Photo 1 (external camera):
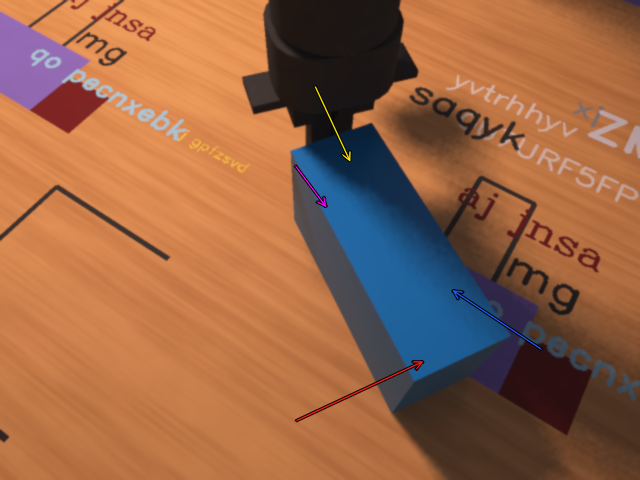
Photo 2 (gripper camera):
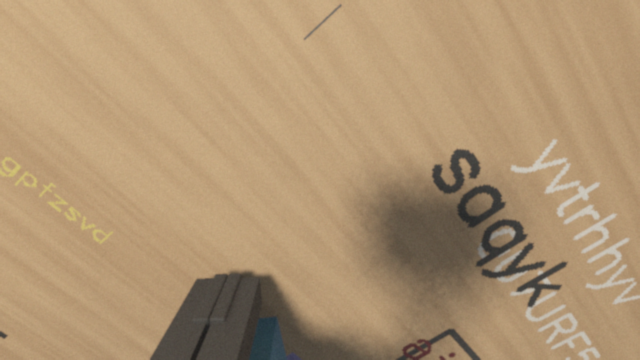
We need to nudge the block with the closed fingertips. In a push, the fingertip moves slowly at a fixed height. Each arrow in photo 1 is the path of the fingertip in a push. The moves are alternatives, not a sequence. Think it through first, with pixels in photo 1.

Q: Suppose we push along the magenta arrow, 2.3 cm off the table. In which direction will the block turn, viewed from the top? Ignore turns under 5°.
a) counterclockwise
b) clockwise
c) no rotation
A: Center of mass: [381, 266]
Path: [295, 166] to [325, 206]
Looking along the push, its line passes 0.1 cm right of the center of mass.
That leaves almost no lever to turn it.
Answer: c

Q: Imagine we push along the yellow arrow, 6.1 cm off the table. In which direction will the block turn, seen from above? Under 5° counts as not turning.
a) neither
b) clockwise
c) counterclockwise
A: Center of mass: [381, 266]
Path: [315, 86] to [349, 160]
The line of the push goes through the center of mass.
That leaves almost no lever to turn it.
Answer: a
